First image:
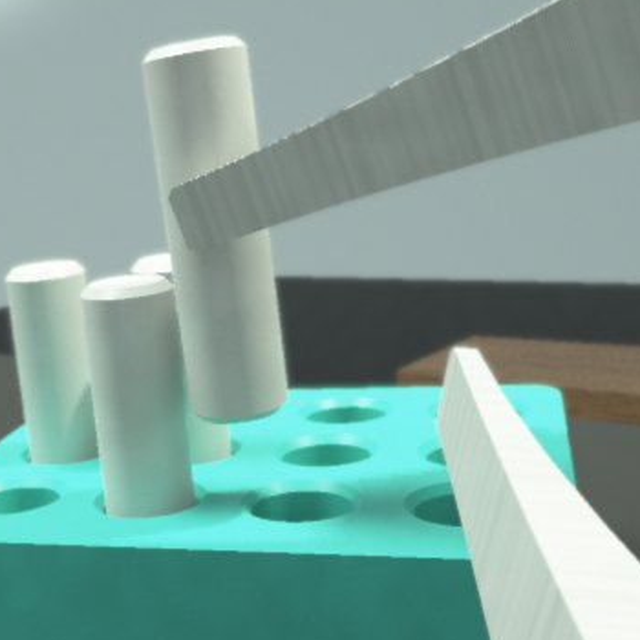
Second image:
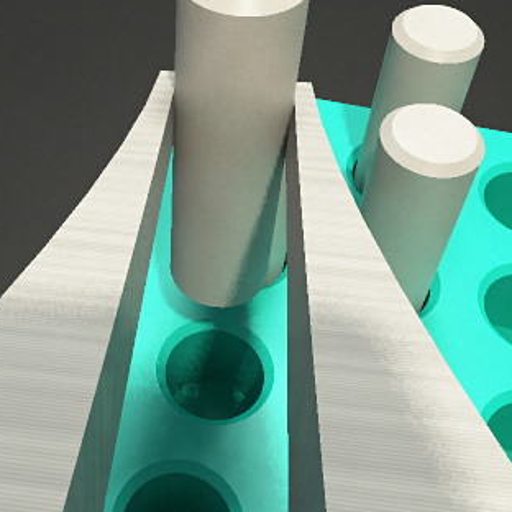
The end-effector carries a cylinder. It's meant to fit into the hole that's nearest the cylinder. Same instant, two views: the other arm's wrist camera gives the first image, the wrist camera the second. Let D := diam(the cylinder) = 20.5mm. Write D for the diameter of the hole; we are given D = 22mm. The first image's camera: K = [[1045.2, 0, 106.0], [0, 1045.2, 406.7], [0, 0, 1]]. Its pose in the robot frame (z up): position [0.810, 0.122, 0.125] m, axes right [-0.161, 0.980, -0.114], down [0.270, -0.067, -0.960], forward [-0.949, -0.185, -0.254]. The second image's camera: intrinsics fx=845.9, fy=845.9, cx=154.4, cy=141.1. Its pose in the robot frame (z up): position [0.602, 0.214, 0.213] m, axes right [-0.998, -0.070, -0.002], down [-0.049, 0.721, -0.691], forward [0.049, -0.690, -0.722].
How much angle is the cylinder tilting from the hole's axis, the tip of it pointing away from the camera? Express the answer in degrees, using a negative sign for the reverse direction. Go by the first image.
0

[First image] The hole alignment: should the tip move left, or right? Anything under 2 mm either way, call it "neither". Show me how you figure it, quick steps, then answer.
Tip at [241, 412], hole at [300, 499]
Gap along the axis ≈ 20.6 mm
Pushed straight in, it lands at [248, 503]
Its miss has a component of 52.2 px left
Scale that way ≈ 4.68 px/mm
Offset = 52.2 / 4.68 = 11.2 mm
Answer: right

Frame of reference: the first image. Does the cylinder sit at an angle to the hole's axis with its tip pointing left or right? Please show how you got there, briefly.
Tip at [241, 412]
50 mm back along its center line: [209, 174]
If it were straight, that would be at [220, 172]
The difference has a component of 11.3 px left
At about 5.03 px/mm, that's 11.3 / 5.03 = 2.2 mm
Its back end leans asin(2.2 / 50) = 3° that way, so its tip points right
Answer: right
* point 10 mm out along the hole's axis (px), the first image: [297, 455]
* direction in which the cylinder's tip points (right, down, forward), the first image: [0.16, 0.96, 0.25]
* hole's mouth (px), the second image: [215, 368]
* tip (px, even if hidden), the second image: [218, 272]
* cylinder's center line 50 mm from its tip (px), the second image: [234, 92]
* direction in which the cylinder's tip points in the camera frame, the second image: [0.00, 0.72, 0.69]
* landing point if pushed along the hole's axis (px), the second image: [213, 324]
